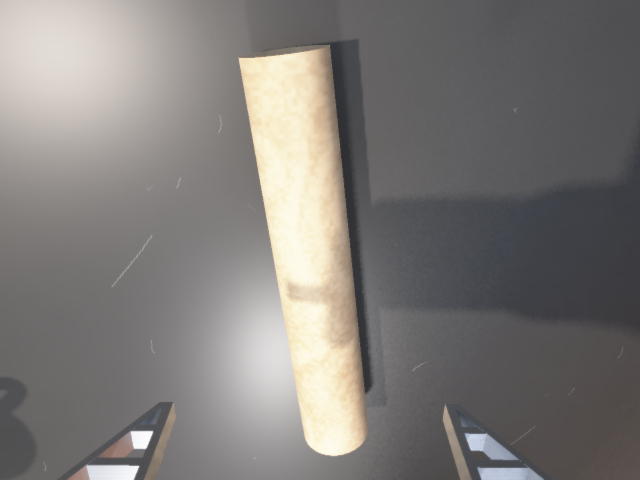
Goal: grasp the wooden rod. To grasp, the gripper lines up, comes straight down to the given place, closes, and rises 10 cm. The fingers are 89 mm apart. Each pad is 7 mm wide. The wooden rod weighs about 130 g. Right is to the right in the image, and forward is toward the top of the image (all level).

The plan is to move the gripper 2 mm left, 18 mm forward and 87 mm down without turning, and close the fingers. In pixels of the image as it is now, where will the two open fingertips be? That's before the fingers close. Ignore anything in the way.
(213, 245) and (401, 248)

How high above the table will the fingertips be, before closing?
20 mm

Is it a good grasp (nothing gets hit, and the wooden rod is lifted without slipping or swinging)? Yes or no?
Yes

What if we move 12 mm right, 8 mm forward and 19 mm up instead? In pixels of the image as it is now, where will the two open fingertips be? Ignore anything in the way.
(196, 438) and (503, 440)

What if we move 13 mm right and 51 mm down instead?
(236, 320) and (446, 323)
